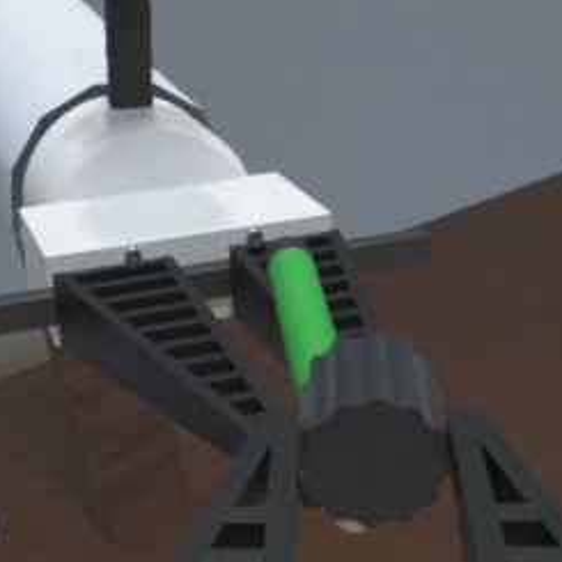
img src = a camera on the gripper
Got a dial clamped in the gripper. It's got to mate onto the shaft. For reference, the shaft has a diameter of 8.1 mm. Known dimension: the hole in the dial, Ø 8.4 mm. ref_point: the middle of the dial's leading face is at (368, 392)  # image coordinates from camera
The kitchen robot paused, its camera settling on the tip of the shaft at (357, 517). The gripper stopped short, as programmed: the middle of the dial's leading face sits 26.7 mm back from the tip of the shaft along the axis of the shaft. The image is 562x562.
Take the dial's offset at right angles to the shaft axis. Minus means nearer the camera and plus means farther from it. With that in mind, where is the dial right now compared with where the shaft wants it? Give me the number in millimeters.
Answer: -42.6 mm
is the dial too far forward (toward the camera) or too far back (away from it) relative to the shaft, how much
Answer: too far forward, 42.6 mm
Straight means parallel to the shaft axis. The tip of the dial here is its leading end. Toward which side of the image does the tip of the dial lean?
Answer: Right
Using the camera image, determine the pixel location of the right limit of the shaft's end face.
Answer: (374, 512)
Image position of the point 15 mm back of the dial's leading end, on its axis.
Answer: (373, 446)
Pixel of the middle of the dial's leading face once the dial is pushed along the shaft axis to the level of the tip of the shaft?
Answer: (341, 309)
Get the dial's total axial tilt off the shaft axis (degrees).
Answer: 8°
